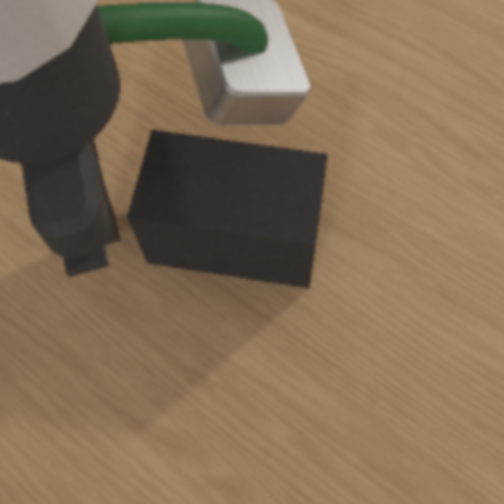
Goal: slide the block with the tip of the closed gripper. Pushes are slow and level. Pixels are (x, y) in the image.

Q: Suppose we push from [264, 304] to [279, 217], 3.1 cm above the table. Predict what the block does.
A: It slides, and turns counterclockwise by about 35° (seen from above).
